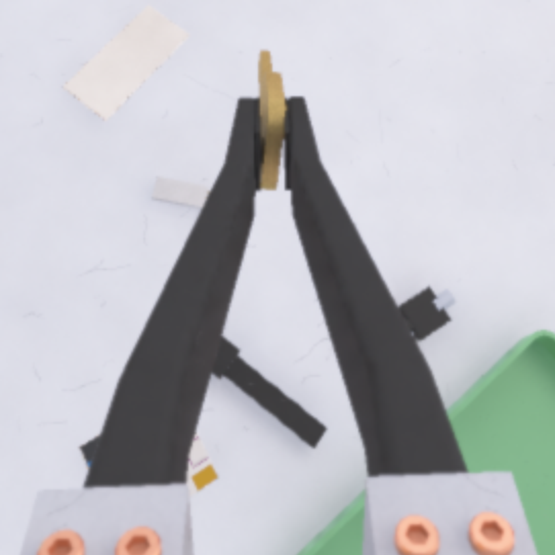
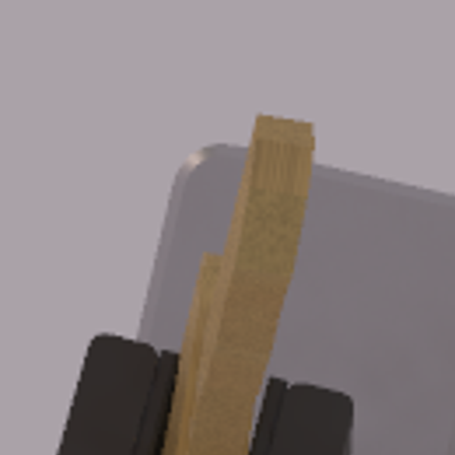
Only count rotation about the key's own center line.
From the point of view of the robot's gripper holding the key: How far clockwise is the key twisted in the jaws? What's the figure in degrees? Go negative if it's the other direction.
6.3
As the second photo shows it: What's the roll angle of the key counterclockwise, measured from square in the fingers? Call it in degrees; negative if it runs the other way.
6.3
